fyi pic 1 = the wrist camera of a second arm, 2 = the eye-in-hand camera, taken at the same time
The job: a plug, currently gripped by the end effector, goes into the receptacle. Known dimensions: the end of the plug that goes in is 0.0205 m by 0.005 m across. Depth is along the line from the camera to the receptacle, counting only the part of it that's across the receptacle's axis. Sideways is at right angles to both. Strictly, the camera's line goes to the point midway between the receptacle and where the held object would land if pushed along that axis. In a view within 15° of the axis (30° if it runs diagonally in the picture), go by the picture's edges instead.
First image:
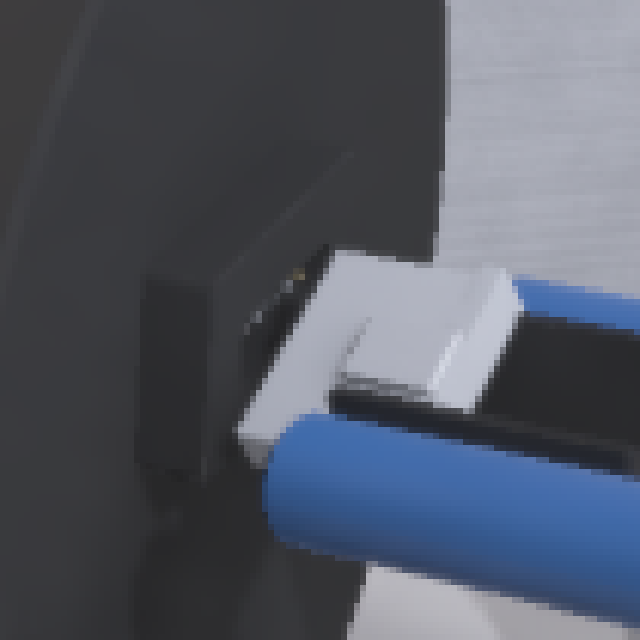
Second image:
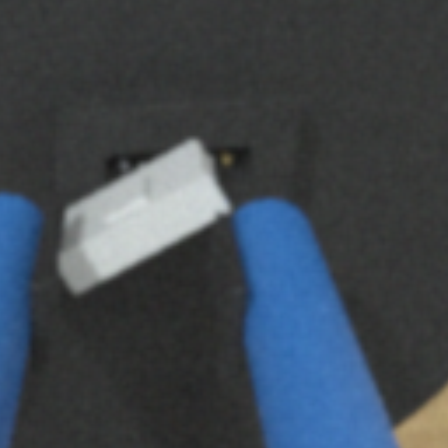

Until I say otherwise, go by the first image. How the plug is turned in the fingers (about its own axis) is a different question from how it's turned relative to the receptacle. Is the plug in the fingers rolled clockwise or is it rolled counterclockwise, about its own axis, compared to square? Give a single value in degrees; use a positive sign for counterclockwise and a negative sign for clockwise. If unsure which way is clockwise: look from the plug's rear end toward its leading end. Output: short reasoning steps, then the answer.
Across its leading end, its midline runs from [243, 450] to [346, 265]
Square in the fingers, that would run from [228, 398] to [359, 316]
So it's rolled about 32° counterclockwise
=> 32
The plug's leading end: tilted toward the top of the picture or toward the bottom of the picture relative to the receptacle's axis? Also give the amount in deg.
1 degree down
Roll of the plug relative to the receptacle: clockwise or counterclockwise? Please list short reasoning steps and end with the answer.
Across its leading end, its midline runs from [243, 450] to [346, 265]
Matched to the receptacle, that would run from [228, 398] to [359, 316]
So it's rolled about 32° counterclockwise
=> Counterclockwise
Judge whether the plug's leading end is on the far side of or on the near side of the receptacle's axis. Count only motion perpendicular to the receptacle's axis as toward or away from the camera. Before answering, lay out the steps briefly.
The first image: leading end at [295, 356], receptacle at [285, 310]
The second image: leading end at [139, 189], receptacle at [179, 168]
Let g be the gap along the axis, d the offset away from the first image's camera, and s the offset downward in the first image
s ≈ 3.7 mm
In the first image it looks 1.7 mm out along the axis: 0.95 g + 0.31 d = 1.7
In the second image it looks -6.1 mm across the axis (right is positive): 0.55 d - 0.83 s = -6.1
Solving: g = 3.6 mm, d = -5.5 mm
=> Near side
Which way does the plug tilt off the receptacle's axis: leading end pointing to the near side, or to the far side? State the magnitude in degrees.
15 degrees to the far side
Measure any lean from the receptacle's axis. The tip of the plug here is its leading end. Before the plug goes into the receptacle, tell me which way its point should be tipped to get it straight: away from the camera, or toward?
Toward
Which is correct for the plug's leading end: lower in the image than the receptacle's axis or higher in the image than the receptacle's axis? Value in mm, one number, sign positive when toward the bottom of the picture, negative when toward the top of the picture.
3.7
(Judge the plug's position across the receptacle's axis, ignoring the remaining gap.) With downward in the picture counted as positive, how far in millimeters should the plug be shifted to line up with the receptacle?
-3.7 mm
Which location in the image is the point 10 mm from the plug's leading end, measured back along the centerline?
[392, 375]
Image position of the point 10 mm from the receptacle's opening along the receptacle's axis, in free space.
[390, 333]
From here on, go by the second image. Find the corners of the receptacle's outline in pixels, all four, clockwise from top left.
[105, 155], [252, 145], [249, 181], [104, 191]
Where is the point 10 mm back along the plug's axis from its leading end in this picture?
[139, 215]
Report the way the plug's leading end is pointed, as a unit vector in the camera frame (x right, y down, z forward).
[0.00, -0.34, 0.94]
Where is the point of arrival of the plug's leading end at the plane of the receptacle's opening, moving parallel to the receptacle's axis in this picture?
[133, 177]
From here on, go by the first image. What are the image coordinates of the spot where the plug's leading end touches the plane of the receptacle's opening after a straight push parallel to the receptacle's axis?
[257, 347]
